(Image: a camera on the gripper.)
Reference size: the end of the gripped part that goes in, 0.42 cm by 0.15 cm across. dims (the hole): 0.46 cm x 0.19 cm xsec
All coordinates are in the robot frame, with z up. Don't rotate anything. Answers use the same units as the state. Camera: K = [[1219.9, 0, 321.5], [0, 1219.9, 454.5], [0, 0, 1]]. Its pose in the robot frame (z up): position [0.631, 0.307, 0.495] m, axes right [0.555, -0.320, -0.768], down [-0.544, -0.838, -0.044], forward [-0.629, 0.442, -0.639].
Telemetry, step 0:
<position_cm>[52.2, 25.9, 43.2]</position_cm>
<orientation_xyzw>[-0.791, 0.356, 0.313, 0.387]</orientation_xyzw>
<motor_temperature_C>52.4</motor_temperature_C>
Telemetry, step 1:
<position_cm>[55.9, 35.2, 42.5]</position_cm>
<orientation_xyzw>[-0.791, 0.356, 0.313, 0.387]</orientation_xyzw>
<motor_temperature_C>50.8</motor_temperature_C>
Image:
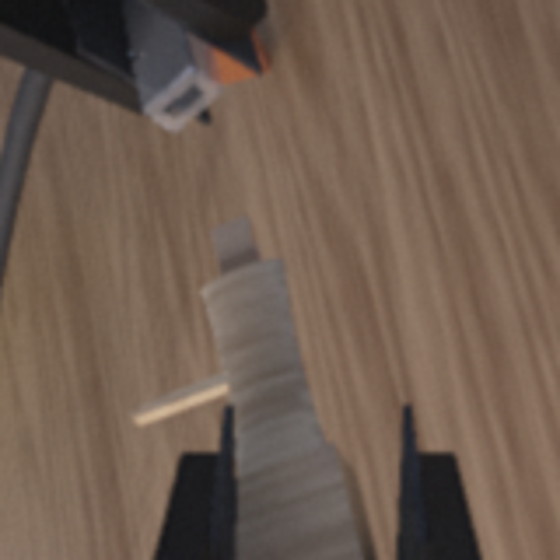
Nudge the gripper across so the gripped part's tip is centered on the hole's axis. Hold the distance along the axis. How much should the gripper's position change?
[0.5, 0.1, 0.6]
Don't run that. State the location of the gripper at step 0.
[52.2, 25.9, 43.2]
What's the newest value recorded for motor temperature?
50.8 C
